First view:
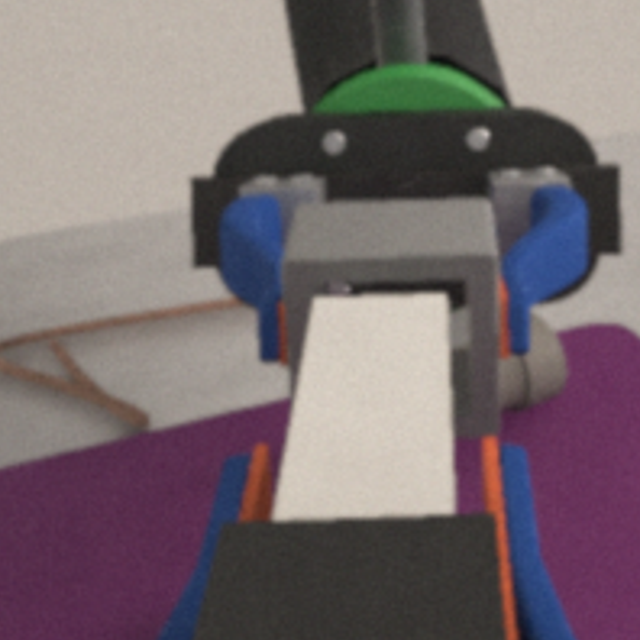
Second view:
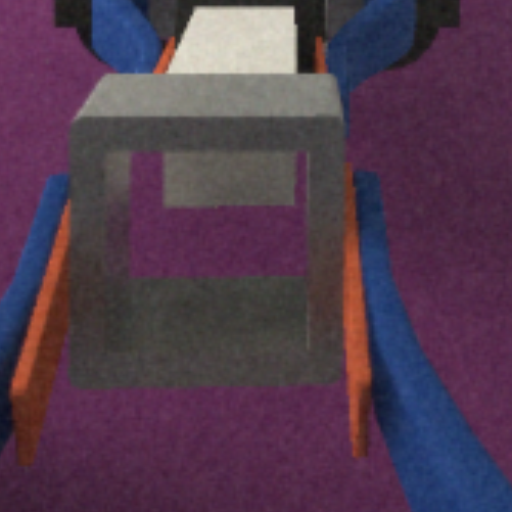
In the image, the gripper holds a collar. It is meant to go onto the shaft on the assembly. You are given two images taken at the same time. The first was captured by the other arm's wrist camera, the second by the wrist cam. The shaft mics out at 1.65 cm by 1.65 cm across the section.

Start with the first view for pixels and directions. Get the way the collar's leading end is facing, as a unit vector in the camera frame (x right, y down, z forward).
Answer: [0.03, 0.31, -0.95]
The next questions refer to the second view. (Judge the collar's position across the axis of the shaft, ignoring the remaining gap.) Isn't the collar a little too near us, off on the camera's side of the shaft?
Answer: No
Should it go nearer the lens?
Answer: Yes
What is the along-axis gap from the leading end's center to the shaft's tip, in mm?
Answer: 6.6 mm
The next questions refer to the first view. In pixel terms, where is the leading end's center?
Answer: (393, 351)
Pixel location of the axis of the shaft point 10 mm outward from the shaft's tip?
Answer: (385, 313)
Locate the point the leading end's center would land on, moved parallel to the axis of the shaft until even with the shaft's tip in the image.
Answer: (392, 379)
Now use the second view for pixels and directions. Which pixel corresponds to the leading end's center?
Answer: (218, 190)
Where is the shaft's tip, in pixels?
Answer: (230, 141)
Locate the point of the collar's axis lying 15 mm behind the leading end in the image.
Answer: (209, 242)
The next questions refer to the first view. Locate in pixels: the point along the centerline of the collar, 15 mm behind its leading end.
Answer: (396, 296)
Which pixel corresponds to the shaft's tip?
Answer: (383, 353)
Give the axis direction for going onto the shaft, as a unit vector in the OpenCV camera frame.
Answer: [0.03, 0.31, -0.95]
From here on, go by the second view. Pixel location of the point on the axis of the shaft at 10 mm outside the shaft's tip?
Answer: (225, 169)
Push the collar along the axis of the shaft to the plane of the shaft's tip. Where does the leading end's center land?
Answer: (221, 171)
